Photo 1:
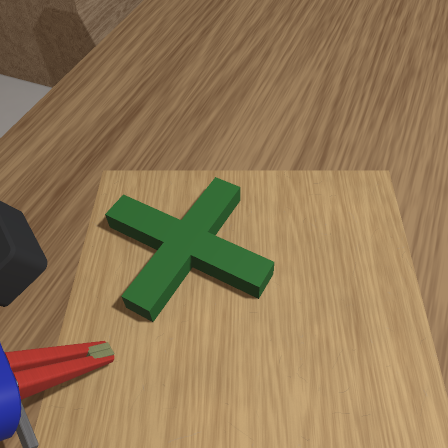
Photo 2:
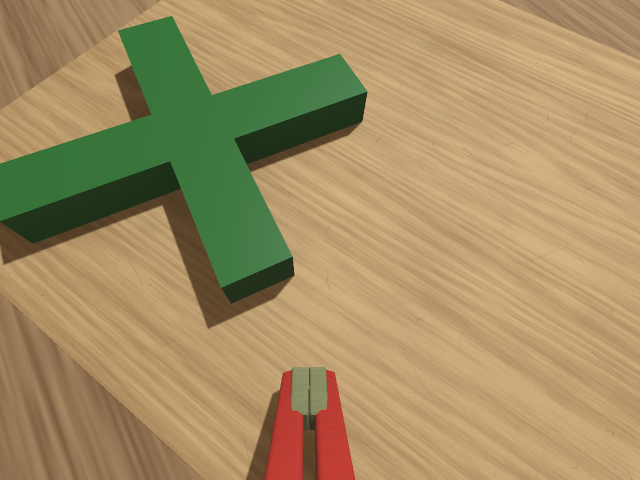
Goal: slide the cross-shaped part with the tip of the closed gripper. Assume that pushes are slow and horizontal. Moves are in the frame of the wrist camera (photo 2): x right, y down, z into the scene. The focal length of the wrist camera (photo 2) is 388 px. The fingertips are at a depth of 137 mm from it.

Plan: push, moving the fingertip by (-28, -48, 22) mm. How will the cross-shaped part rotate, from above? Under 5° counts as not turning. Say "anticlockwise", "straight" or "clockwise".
straight

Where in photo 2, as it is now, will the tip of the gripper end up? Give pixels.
(243, 238)

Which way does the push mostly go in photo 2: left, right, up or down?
up

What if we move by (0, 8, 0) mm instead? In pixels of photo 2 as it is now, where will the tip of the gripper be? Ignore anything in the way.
(308, 397)
